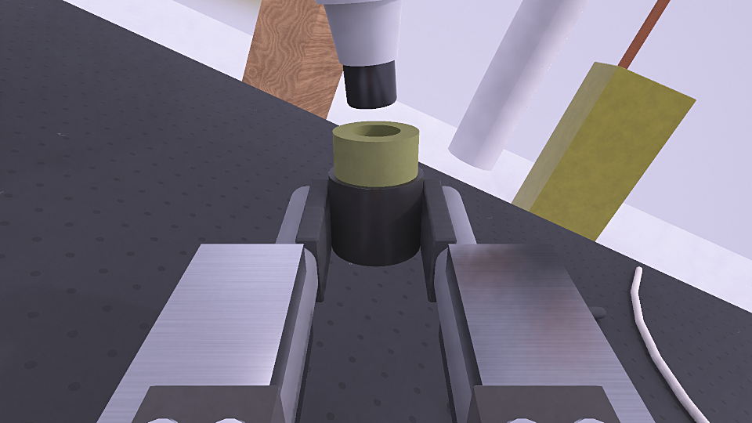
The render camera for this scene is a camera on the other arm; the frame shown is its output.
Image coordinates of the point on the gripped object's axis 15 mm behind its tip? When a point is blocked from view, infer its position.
[366, 36]
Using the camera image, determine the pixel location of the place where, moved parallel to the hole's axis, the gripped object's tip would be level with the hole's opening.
[372, 131]
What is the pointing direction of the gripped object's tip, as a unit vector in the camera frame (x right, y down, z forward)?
[0.08, 0.85, 0.51]
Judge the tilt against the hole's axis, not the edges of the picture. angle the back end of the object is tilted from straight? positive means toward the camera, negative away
+7°
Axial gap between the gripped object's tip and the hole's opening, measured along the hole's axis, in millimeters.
7.2 mm
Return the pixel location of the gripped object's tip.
[372, 101]
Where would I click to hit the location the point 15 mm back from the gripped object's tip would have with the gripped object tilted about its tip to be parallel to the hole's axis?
[371, 35]
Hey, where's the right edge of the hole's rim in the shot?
[400, 130]
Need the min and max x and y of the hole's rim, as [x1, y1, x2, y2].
[351, 124, 400, 136]
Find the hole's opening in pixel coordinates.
[376, 130]
